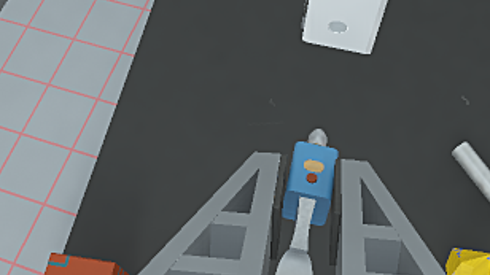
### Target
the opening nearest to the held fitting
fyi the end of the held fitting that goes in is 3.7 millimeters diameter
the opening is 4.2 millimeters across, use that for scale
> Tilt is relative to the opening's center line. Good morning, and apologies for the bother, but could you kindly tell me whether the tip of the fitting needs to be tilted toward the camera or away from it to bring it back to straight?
Toward
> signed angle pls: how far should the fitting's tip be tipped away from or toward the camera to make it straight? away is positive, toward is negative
-12°
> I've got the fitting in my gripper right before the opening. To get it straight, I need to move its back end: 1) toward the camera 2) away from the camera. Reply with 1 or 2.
2
